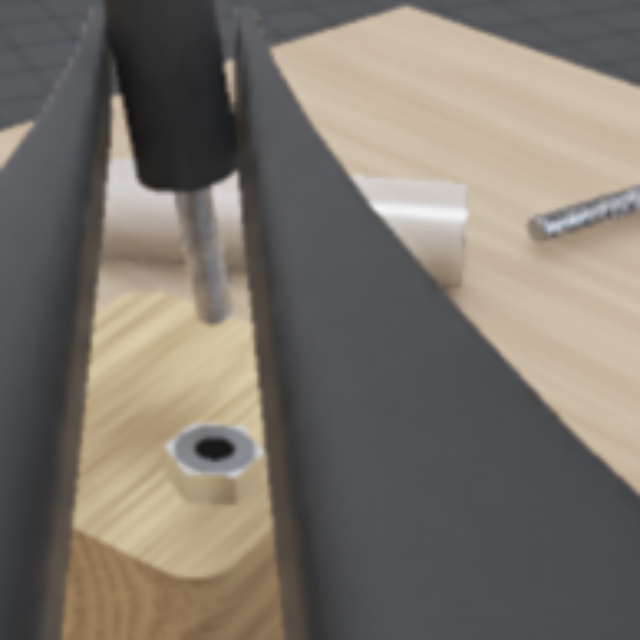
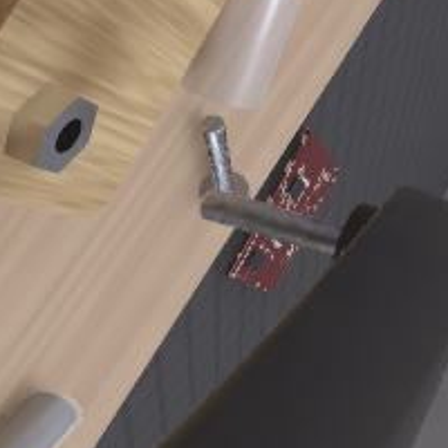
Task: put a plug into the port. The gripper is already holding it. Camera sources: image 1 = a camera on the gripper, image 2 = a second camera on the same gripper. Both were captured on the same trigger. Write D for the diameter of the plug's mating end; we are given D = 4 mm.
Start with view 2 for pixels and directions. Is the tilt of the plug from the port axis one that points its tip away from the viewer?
yes

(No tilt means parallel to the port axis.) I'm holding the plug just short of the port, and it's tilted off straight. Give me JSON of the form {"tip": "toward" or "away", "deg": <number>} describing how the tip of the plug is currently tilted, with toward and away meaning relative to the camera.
{"tip": "away", "deg": 6}

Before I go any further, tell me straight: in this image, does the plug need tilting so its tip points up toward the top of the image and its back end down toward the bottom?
Yes

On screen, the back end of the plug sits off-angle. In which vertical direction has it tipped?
Up

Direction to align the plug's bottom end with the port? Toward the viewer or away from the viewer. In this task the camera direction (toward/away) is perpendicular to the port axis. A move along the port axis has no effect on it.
away

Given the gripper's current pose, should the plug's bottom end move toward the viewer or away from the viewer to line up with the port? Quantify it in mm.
away, 1.5 mm

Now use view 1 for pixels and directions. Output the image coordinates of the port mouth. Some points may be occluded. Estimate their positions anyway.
(214, 449)

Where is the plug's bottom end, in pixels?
(215, 318)

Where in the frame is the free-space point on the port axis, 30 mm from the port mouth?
(217, 207)

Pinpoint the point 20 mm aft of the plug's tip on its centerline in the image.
(185, 151)

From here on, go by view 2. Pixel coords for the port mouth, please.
(68, 135)

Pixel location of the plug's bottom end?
(205, 202)

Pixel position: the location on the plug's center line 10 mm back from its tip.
(286, 225)

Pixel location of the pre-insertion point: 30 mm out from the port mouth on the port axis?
(309, 237)

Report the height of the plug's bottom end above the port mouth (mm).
17.7 mm

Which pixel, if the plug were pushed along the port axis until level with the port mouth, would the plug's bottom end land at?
(58, 140)

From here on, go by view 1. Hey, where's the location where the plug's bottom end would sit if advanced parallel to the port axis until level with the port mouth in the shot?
(214, 458)

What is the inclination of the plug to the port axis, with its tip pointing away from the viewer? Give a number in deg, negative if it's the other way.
1
